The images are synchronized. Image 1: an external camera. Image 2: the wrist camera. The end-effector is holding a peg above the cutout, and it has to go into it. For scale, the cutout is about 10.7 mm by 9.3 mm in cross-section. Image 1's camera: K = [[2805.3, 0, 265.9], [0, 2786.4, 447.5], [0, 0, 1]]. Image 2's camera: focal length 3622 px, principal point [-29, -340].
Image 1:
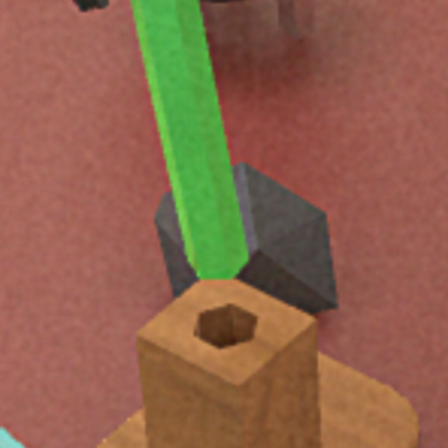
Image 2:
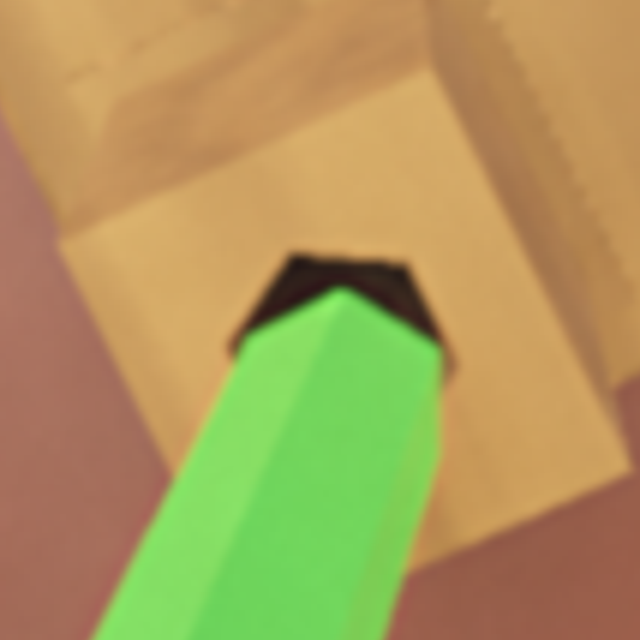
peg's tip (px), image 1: [218, 259]
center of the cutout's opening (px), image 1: [225, 326]
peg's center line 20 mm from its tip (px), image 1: [199, 166]
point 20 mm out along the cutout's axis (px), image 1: [218, 225]
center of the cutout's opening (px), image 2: [342, 356]
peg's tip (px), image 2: [343, 397]
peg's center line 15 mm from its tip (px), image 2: [289, 530]
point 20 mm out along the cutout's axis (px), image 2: [336, 486]
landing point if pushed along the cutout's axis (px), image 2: [346, 325]
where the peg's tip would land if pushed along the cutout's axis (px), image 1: [223, 320]
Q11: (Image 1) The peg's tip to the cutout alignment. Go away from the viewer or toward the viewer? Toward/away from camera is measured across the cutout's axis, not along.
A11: toward
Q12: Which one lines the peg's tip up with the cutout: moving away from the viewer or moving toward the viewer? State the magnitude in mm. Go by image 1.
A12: 1 mm toward
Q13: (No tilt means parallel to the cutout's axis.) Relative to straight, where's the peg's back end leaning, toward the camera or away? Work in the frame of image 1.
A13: It's leaning toward the camera.
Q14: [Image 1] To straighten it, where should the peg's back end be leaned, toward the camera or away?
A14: It should be leaned away from the camera.
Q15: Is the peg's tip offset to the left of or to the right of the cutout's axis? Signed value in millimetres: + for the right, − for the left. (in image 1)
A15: 0
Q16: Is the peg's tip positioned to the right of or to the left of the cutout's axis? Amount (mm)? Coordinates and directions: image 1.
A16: 0 mm
